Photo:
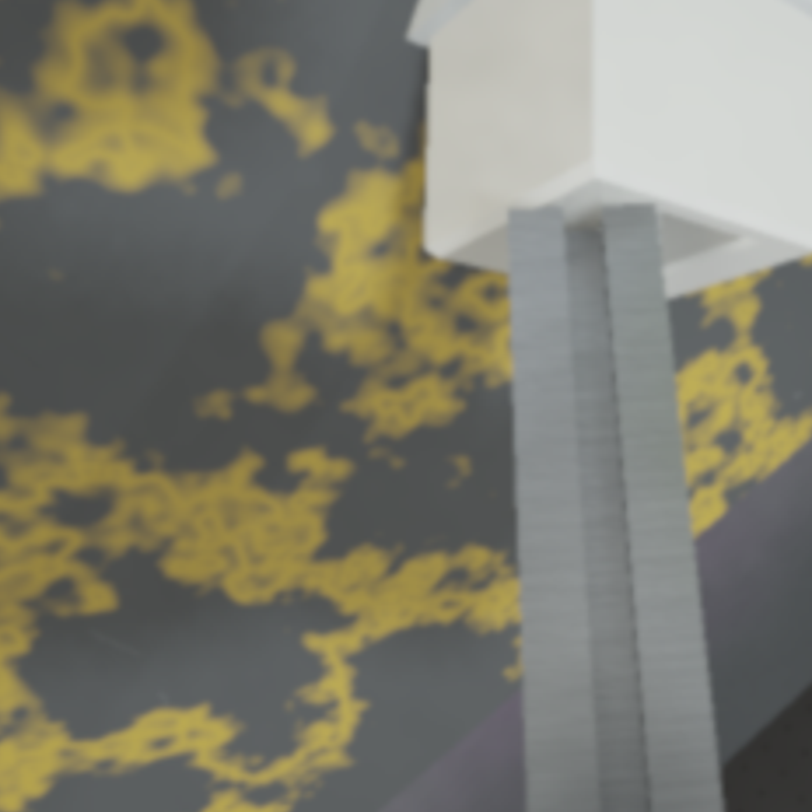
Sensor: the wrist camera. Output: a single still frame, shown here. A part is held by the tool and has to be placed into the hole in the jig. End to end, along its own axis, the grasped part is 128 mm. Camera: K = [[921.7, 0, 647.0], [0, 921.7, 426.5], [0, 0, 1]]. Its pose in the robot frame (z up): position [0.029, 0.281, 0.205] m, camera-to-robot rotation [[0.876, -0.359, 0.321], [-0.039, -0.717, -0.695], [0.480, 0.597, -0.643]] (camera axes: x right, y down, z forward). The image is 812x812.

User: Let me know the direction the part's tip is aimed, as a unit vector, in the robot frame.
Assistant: [0.38, 0.39, -0.84]
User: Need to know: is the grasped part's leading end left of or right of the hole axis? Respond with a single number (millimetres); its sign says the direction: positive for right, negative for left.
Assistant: -10.8
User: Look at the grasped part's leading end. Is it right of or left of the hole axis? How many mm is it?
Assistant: left, 10.8 mm
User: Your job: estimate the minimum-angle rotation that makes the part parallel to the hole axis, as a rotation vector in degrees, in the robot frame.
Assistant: [15, -4, 5]
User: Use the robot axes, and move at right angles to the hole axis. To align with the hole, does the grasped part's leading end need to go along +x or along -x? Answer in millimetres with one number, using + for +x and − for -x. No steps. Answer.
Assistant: +11.7
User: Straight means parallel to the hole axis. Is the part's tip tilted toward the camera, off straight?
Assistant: No.
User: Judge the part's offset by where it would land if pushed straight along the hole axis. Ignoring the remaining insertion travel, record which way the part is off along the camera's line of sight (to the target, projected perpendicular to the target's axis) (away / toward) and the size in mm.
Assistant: Toward, 8.7 mm
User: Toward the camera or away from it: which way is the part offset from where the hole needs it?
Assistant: Toward
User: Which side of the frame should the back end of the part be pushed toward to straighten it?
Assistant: Left
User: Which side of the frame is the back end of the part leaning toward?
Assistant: Right
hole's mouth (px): (655, 245)
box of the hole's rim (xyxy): [561, 210, 750, 273]
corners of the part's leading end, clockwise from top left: (507, 208), (655, 202), (648, 282), (518, 288)
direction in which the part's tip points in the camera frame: [-0.09, -0.92, 0.39]
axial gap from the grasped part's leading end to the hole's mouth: 3.4 mm
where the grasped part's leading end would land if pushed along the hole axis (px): (583, 225)
